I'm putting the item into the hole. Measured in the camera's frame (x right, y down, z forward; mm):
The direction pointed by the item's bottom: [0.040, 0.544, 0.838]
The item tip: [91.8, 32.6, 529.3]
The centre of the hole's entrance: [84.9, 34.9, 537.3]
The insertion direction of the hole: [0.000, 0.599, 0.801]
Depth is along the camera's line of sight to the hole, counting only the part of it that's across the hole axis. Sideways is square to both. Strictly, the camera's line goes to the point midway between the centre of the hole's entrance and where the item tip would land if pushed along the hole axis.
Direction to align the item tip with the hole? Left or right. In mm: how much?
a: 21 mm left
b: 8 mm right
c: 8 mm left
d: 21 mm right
c
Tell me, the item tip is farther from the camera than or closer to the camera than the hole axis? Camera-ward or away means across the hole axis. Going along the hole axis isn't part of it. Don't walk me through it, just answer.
Closer
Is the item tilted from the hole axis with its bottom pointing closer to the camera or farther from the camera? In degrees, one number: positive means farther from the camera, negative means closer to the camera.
4
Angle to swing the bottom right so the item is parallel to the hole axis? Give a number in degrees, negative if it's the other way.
-1
